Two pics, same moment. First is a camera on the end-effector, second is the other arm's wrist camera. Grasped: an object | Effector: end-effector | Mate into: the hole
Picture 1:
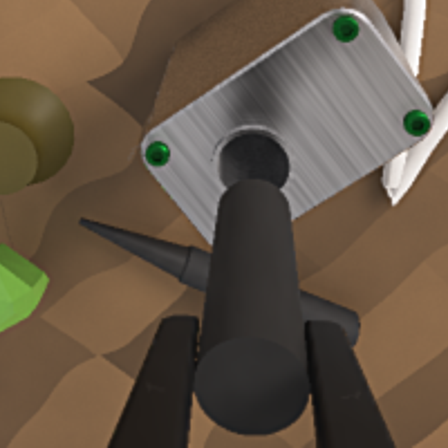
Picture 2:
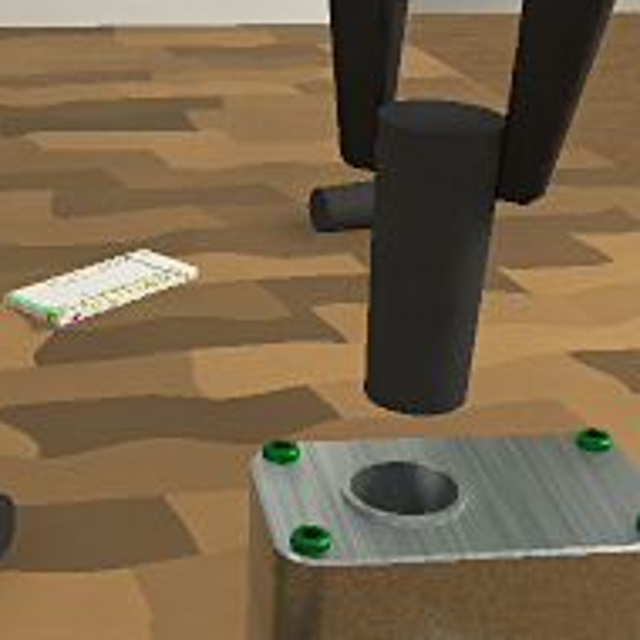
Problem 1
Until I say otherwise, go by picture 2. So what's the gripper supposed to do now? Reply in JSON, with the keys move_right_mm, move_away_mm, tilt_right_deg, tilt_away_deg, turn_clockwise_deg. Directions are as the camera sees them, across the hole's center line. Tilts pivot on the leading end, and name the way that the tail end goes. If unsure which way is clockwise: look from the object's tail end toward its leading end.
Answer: {"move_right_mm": -0.2, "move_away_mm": 0.1, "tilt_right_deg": 0, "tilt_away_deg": 0, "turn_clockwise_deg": 0}
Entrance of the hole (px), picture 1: [253, 166]
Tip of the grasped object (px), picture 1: [253, 212]
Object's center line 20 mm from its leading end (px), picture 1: [252, 280]
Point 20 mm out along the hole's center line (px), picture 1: [252, 221]
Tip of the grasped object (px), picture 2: [415, 393]
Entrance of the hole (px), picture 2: [404, 487]
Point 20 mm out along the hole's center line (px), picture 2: [415, 374]
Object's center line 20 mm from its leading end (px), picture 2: [427, 269]
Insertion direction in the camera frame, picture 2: [-0.06, 0.82, 0.56]
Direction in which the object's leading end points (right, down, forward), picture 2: [-0.06, 0.82, 0.56]
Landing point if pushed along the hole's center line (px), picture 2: [405, 488]
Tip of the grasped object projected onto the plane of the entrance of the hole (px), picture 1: [254, 167]
